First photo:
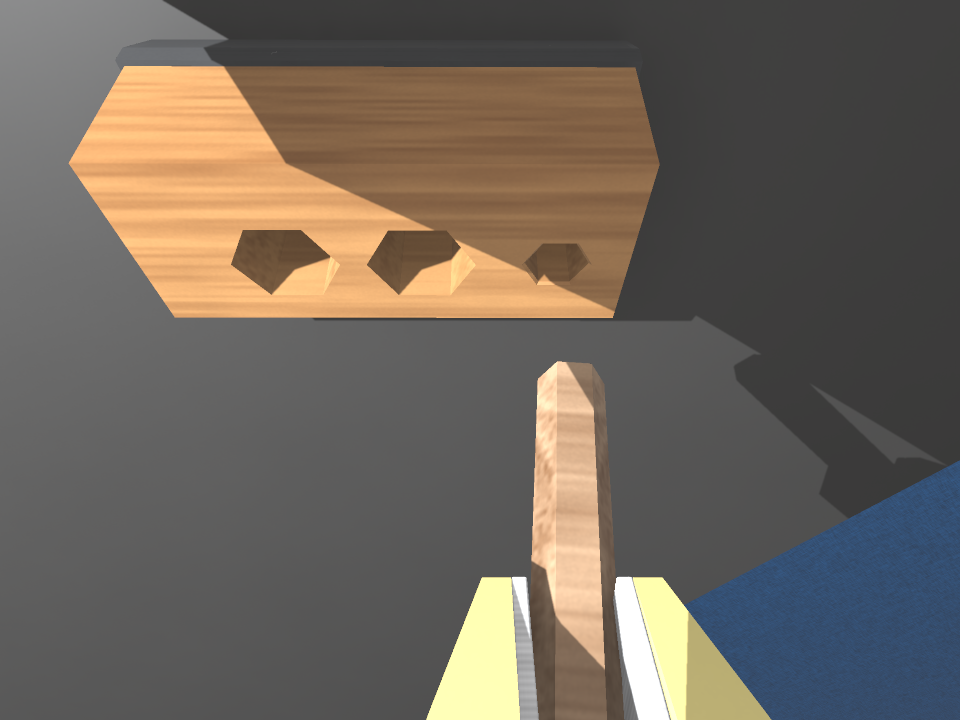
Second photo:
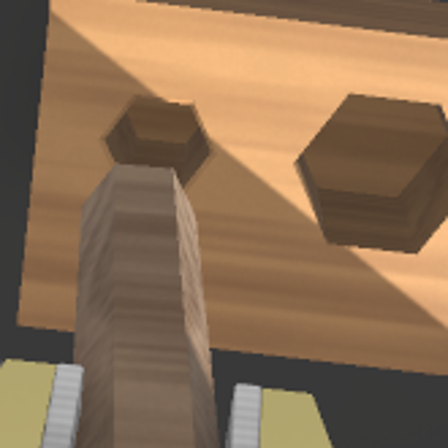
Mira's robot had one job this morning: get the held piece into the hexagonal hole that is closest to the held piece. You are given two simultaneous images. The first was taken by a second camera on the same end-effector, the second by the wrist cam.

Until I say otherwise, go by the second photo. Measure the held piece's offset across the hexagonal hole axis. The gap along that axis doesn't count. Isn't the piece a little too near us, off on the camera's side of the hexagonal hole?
Yes
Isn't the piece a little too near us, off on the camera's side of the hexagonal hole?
Yes
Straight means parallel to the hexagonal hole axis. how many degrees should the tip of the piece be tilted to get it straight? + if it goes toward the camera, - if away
-8°
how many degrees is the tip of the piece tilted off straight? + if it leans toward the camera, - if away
+8°
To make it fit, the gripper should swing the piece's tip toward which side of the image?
Right
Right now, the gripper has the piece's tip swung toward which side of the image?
Left
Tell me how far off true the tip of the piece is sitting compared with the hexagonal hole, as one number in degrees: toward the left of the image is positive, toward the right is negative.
6°
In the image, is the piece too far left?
Yes
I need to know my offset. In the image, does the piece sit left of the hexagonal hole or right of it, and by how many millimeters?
Left of it, 1 mm
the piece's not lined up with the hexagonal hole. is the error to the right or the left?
to the left
